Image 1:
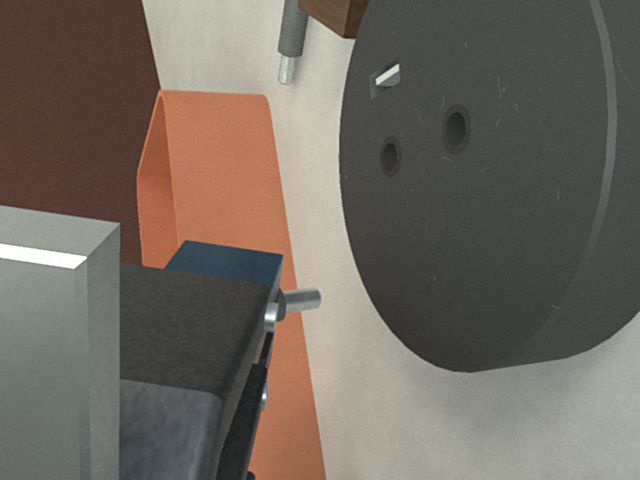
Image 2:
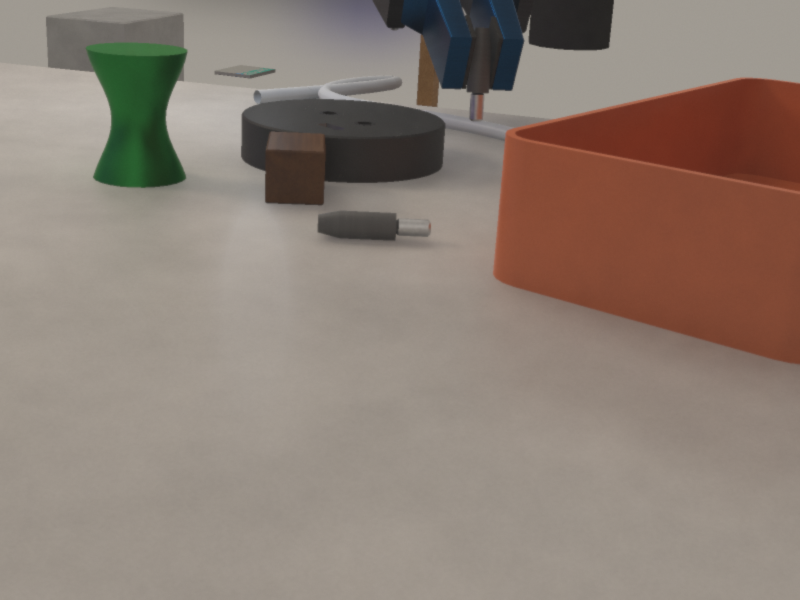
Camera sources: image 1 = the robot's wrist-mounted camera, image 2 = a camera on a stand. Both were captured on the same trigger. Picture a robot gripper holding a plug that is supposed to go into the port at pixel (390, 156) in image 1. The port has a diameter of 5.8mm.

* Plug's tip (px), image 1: [318, 297]
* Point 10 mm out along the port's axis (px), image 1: [346, 156]
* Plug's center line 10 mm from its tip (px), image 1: [281, 302]
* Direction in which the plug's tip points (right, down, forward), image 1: [0.88, -0.09, 0.47]
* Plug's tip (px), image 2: [475, 121]
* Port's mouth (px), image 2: [364, 123]
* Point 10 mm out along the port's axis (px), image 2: [365, 98]
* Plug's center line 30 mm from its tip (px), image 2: [480, 42]
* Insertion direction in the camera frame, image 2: [-0.06, 0.94, 0.33]
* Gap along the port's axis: 5 mm
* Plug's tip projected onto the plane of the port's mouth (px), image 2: [474, 133]
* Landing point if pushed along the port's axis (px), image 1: [334, 295]
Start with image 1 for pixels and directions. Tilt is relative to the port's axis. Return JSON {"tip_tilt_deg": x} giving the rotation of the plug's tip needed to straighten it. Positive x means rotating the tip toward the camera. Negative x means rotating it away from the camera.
{"tip_tilt_deg": 6}
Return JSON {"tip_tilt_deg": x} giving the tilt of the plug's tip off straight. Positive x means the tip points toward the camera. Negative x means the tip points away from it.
{"tip_tilt_deg": -6}
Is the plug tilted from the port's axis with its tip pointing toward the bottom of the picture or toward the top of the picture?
Up
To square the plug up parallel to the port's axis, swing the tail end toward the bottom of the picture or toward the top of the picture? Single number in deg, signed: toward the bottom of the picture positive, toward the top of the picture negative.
-3
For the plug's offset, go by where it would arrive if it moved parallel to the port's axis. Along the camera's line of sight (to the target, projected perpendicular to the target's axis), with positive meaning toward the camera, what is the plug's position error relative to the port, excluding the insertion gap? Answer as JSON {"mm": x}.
{"mm": -31}
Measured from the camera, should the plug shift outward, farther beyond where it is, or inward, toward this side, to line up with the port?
Inward
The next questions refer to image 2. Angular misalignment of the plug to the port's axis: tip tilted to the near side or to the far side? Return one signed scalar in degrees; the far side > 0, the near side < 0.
-6
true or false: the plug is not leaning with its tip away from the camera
true
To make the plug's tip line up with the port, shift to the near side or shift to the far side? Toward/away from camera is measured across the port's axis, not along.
Far side
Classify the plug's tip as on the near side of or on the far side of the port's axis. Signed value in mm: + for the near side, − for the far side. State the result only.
6
